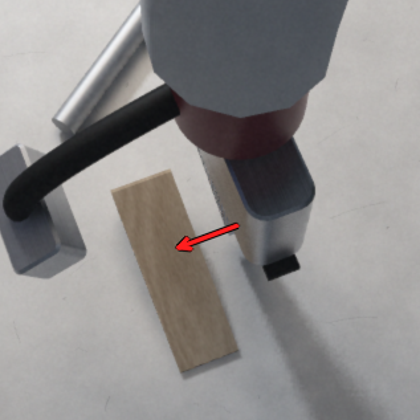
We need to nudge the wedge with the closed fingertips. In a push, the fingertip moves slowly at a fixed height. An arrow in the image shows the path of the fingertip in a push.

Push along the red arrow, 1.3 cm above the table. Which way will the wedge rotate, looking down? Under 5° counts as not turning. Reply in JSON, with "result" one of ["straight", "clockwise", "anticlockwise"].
{"result": "straight"}
